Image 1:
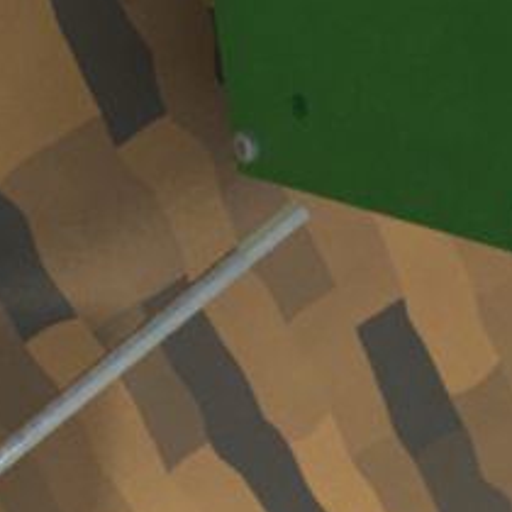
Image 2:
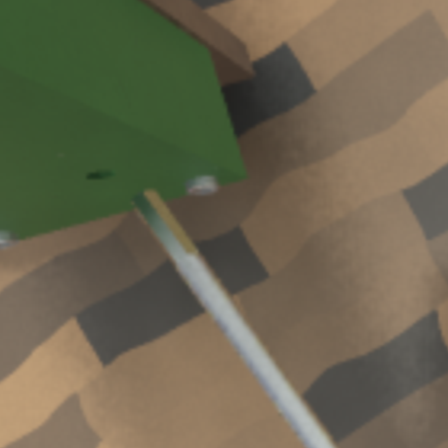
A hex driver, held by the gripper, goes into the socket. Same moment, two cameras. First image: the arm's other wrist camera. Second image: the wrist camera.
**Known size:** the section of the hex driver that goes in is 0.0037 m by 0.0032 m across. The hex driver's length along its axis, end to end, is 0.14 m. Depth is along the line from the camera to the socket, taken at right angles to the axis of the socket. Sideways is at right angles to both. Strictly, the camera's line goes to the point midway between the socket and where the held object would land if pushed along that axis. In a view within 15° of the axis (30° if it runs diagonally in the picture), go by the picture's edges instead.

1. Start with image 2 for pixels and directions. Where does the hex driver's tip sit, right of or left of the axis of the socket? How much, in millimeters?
right, 4.1 mm
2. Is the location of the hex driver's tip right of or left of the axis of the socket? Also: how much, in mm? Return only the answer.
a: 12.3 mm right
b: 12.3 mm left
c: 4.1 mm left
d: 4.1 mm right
d
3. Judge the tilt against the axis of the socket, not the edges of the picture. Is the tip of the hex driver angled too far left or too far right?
Too far left
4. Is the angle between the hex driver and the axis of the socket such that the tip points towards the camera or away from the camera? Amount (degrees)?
away, 12°
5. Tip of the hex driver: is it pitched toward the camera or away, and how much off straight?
Away, 12°
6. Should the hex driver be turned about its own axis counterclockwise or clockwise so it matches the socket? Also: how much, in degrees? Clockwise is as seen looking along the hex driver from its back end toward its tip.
Hard to tell from this view: somewhere between 12° clockwise and 18° counterclockwise. I'd look again from closer, or from another side.
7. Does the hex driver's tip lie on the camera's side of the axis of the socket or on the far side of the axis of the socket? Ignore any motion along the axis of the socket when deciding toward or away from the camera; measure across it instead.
camera's side
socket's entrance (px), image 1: (299, 106)
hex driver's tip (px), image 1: (302, 207)
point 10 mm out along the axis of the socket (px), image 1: (231, 133)
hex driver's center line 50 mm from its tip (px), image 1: (16, 443)
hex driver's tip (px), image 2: (142, 197)
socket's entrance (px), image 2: (100, 174)
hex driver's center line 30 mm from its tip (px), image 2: (279, 388)
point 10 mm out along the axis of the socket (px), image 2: (124, 246)
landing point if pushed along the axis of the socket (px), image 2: (122, 137)
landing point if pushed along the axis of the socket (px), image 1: (356, 187)
